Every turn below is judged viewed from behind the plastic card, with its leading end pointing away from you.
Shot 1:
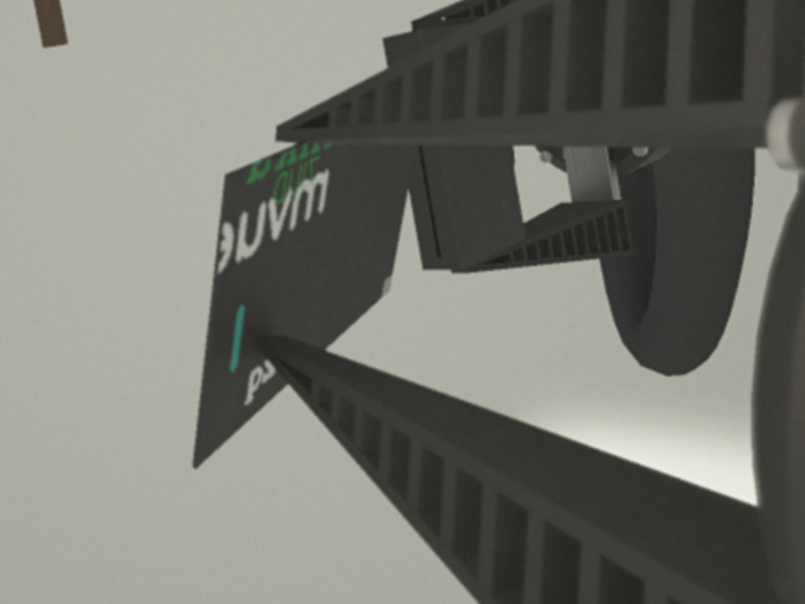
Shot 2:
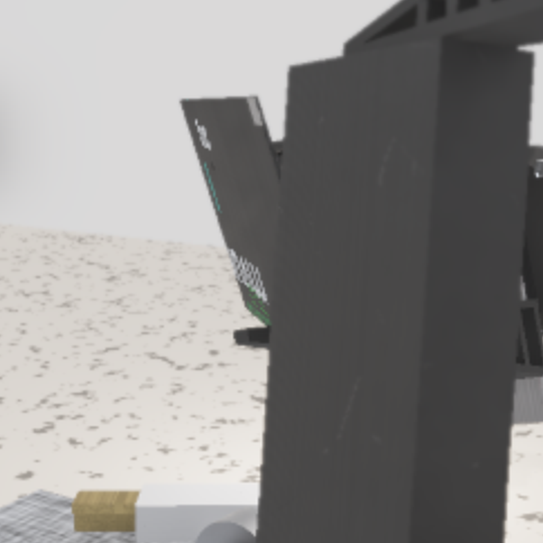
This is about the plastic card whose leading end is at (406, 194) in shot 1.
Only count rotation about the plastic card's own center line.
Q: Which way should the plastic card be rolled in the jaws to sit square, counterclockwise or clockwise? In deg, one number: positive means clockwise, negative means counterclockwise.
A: -13

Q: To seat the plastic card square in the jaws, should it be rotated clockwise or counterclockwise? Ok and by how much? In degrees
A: counterclockwise, 13 deg

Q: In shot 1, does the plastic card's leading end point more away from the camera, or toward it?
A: away
